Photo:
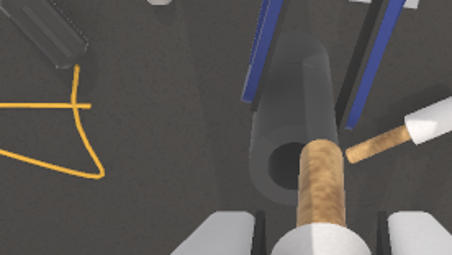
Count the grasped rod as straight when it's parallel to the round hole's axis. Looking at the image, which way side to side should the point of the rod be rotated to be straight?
Left

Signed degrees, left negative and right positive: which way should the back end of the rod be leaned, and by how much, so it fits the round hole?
+2°

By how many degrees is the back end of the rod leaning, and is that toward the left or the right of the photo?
2°, toward the left.

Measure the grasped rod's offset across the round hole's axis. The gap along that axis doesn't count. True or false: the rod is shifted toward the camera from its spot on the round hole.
True

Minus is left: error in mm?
5 mm

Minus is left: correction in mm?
-5 mm

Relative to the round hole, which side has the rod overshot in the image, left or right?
Right
